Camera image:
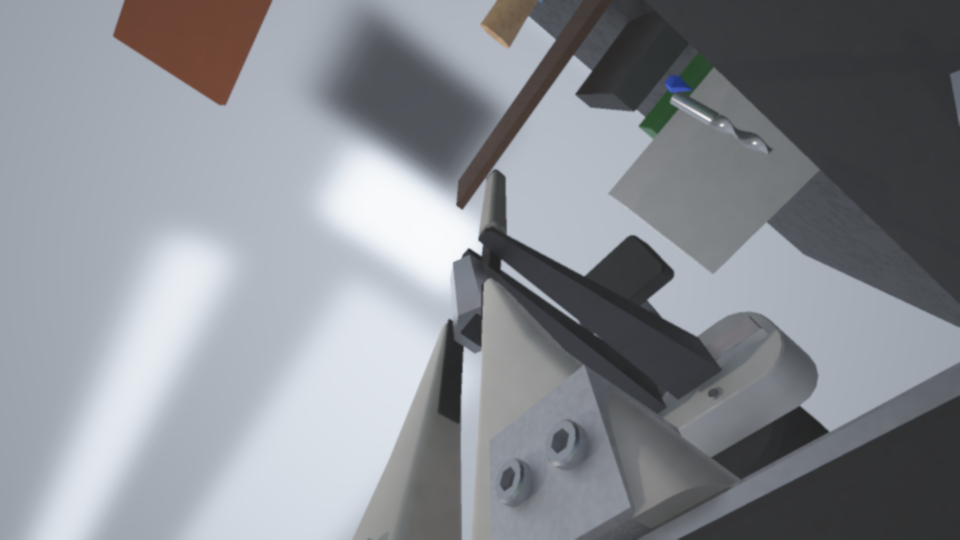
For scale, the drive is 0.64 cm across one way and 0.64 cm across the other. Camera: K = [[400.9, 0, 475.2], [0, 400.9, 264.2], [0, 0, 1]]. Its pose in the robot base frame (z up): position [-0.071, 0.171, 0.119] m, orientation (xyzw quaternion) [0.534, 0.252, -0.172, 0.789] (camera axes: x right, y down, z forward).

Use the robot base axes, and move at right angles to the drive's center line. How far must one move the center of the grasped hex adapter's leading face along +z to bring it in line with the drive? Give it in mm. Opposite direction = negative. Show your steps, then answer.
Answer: Move right ≈ 8.8 mm, along [0.87, 0.05, -0.49]
Move to the far side ≈ 4.4 mm, along [0.49, -0.09, 0.87]
z: 8.8 × -0.49 + 4.4 × 0.87 = -0.5 mm
So: -0.5
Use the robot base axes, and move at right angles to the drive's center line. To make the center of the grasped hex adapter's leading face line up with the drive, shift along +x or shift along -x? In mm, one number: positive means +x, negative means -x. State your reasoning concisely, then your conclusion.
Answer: Move right ≈ 8.8 mm, along [0.87, 0.05, -0.49]
Move to the far side ≈ 4.4 mm, along [0.49, -0.09, 0.87]
x: 8.8 × 0.87 + 4.4 × 0.49 = 9.8 mm
So: 9.8
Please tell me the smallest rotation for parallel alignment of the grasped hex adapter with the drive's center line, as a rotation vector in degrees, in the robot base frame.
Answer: [13, 0, 1]
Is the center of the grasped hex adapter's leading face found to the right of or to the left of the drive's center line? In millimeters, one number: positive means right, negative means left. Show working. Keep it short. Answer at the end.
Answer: Leading end at (466, 271), drive at (489, 277)
Gap along the axis ≈ 6.4 mm
Pushed straight on, it lands at (467, 264)
Its miss has a component of 23.3 px left
Scale that way ≈ 2.64 px/mm
Offset = 23.3 / 2.64 = 8.8 mm
So: -8.8
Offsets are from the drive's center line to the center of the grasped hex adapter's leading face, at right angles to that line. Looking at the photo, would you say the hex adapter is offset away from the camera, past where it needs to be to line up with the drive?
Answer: No
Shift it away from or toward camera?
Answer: Away
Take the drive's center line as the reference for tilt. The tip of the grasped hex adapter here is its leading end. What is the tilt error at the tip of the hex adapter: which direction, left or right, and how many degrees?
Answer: Left, 7°
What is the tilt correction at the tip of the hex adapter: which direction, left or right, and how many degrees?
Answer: Right, 7°
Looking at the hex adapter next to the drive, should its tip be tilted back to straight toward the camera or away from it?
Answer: Its tip should be tilted back toward the camera.
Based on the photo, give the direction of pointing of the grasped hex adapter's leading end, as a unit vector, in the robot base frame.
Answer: [-0.01, -0.99, 0.13]
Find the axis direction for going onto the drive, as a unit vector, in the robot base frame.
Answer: [0.00, -0.99, -0.10]
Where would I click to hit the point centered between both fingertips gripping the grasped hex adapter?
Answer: (472, 307)
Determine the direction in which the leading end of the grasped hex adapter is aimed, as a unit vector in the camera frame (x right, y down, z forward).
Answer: [-0.08, -0.28, 0.96]
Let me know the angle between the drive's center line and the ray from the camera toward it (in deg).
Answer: 28 degrees
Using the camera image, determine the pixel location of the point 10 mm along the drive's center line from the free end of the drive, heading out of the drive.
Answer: (489, 290)
